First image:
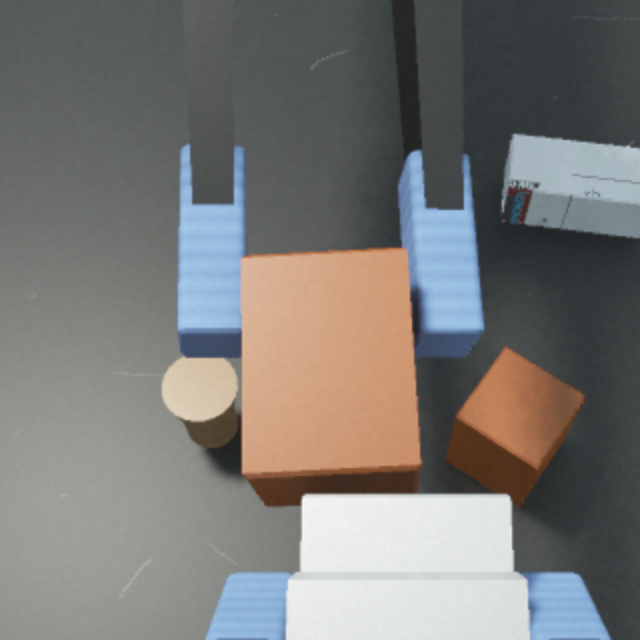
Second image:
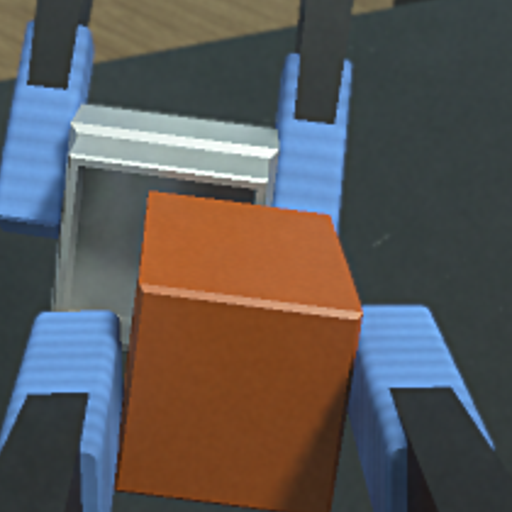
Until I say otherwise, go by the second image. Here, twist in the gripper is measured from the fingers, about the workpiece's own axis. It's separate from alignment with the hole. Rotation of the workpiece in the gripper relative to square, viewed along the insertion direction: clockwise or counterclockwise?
Clockwise
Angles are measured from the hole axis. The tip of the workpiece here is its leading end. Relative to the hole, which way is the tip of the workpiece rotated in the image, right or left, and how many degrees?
Left, 3 degrees
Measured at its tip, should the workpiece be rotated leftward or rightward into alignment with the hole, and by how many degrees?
Rightward, 3°
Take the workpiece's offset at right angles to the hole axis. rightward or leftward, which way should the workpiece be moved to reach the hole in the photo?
leftward
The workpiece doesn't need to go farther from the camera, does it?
No, it doesn't.
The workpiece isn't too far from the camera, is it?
Yes, it is.
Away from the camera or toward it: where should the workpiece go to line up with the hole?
Toward it
